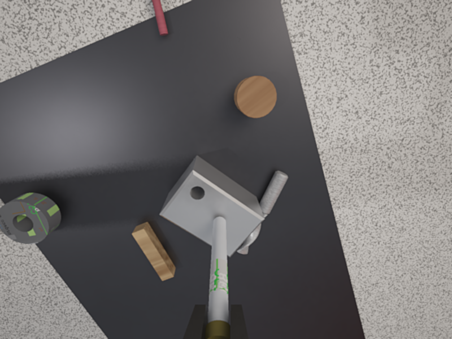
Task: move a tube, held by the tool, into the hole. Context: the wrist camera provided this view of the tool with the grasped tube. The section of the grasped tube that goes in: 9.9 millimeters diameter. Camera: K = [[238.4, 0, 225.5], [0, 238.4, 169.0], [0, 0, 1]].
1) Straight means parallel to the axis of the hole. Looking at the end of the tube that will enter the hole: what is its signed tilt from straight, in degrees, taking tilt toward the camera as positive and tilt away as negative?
5°
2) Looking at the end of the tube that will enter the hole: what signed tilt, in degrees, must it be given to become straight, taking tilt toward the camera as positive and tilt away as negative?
-5°
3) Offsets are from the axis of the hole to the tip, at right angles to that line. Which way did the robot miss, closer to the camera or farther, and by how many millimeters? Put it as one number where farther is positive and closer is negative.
+23 mm
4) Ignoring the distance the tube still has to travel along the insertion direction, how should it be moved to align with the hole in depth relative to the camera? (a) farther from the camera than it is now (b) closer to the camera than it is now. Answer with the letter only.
b
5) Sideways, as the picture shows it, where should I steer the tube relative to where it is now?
Further left
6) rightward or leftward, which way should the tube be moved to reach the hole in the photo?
leftward
